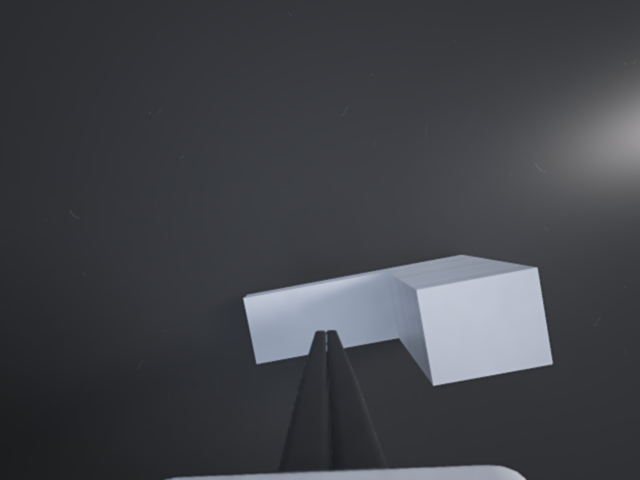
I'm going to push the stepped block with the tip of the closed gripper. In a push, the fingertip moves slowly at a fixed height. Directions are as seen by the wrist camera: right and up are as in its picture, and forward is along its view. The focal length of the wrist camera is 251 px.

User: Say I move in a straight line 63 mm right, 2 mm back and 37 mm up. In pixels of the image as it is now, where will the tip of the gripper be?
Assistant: (445, 270)

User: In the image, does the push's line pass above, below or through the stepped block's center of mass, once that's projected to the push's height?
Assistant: Above it

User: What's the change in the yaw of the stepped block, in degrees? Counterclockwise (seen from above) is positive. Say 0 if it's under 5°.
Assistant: -19
